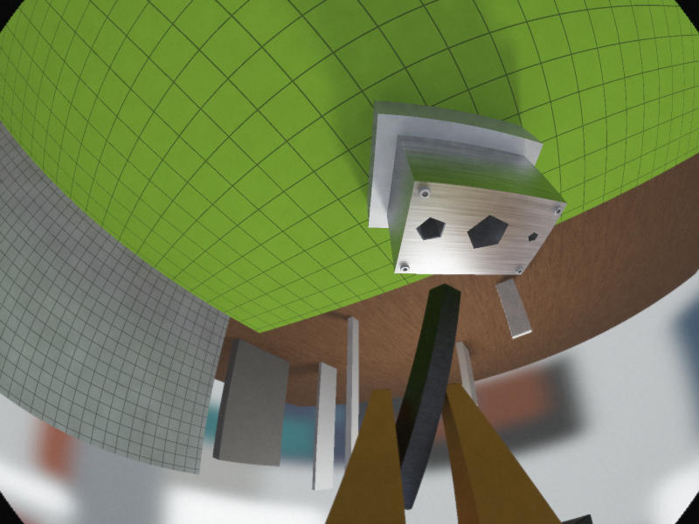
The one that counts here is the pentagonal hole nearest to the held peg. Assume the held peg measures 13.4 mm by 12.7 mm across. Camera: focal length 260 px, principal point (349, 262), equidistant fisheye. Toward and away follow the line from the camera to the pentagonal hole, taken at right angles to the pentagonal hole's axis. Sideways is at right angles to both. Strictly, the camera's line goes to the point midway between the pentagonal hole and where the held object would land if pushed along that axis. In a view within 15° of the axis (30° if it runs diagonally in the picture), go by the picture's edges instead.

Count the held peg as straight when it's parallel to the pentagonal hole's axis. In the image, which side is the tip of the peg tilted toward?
Right

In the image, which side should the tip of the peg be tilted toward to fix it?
Left

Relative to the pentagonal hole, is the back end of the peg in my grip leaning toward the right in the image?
No

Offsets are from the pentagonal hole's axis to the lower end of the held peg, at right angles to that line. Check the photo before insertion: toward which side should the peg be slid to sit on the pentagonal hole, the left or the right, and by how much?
The right, 1 mm

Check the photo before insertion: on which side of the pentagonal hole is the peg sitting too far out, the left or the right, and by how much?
The left, 1 mm

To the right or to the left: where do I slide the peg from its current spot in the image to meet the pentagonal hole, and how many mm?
To the right, 1 mm
